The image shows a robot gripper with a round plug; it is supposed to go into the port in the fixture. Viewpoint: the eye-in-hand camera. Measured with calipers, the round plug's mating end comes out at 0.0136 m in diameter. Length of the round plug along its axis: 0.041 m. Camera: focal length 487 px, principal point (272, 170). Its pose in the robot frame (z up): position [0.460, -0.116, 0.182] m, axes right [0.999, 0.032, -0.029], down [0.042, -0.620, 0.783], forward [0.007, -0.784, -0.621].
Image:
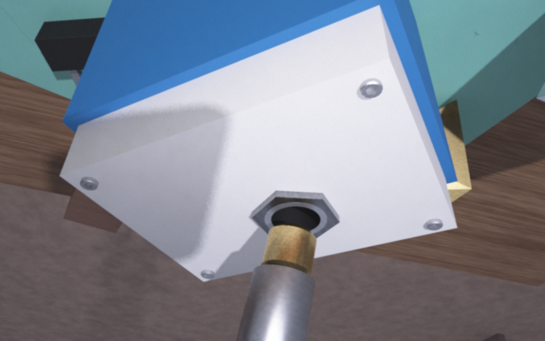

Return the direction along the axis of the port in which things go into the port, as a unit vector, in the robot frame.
[0.00, 0.00, -1.00]

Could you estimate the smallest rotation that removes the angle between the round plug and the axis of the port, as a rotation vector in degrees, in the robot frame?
[-7, 10, 0]

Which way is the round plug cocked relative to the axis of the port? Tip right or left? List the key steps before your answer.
Tip at (294, 230)
20 mm back along its center line: (279, 299)
If it were straight, that would be at (294, 298)
The difference has a component of 14.4 px left
At about 3.9 px/mm, that's 14.4 / 3.9 = 3.7 mm
Its rear end leans asin(3.7 / 20) = 11° that way, so its tip points right
Final answer: Right

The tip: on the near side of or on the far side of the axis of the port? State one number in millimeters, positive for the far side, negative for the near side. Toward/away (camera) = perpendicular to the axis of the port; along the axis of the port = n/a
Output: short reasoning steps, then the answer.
Tip at (294, 230), port at (295, 220)
Gap along the axis ≈ 3.8 mm
Pushed straight in, it lands at (294, 218)
Its miss has a component of 1.3 px to the near side
Scale that way ≈ 1.91 px/mm
Offset = 1.3 / 1.91 = 0.7 mm
Final answer: -0.7

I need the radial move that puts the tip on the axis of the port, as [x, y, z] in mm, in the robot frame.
[0.5, -0.7, 0.0]

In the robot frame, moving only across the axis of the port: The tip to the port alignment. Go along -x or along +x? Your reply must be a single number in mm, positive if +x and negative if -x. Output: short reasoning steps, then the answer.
Move right ≈ 0.5 mm, along [1.00, 0.07, 0.00]
Move to the far side ≈ 0.7 mm, along [0.07, -1.00, 0.00]
x: 0.5 × 1.0 + 0.7 × 0.07 = 0.5 mm
Final answer: 0.5

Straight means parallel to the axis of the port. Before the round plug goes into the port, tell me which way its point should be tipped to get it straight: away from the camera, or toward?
Away

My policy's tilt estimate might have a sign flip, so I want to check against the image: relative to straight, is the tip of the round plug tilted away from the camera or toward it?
The tip is tilted toward the camera.
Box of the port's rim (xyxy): [271, 206, 320, 233]
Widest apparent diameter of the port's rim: 50 px
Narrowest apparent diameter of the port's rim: 27 px
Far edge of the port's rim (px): (295, 233)
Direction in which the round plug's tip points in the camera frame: [0.21, -0.83, 0.52]
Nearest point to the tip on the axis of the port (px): (295, 231)
